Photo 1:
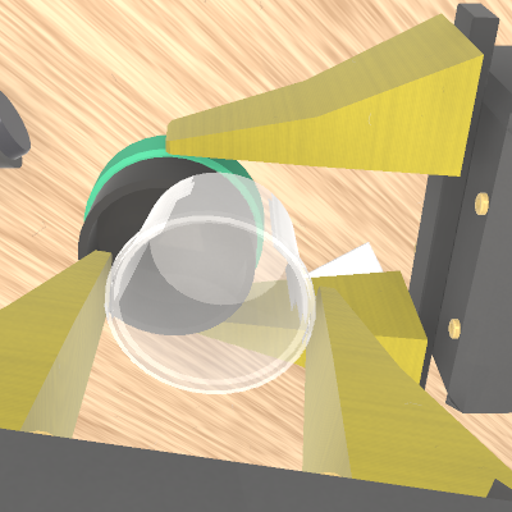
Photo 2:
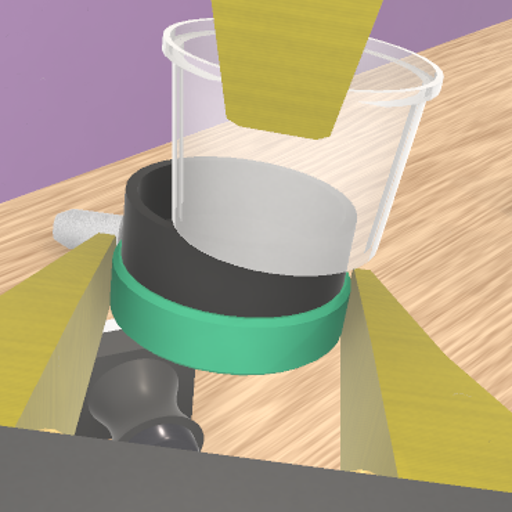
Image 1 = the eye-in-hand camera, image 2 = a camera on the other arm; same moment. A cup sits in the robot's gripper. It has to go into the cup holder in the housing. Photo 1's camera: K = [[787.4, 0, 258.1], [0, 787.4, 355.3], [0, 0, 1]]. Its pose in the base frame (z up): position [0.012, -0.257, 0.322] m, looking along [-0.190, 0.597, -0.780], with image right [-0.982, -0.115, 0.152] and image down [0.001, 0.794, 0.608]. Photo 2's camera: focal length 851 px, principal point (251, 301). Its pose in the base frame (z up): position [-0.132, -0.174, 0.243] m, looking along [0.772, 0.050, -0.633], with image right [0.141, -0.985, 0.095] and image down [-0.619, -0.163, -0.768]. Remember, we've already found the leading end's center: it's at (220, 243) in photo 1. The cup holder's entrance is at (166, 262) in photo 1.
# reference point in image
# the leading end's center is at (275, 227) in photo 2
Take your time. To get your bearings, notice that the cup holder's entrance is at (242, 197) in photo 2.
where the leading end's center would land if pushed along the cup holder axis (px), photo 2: (275, 231)
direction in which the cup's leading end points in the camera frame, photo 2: [-0.13, 0.87, 0.48]
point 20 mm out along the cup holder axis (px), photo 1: (154, 308)

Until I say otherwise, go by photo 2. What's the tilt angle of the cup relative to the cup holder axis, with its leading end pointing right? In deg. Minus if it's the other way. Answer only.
0
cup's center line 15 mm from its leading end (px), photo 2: (289, 141)
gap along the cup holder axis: 0.6 mm

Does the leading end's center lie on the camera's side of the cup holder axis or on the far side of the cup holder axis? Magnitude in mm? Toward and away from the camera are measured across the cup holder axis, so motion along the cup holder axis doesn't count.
camera's side, 12.6 mm

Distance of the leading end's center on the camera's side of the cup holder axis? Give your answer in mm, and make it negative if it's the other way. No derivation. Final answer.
12.6
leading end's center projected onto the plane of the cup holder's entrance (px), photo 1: (220, 241)
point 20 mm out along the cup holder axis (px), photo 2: (257, 88)
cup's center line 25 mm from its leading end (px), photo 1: (211, 300)

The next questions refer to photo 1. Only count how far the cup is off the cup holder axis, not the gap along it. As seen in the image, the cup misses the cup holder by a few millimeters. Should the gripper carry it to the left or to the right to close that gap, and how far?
To the left, 11.3 mm

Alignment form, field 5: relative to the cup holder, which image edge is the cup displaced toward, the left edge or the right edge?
Right edge

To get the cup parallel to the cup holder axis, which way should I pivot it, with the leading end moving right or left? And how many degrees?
0°
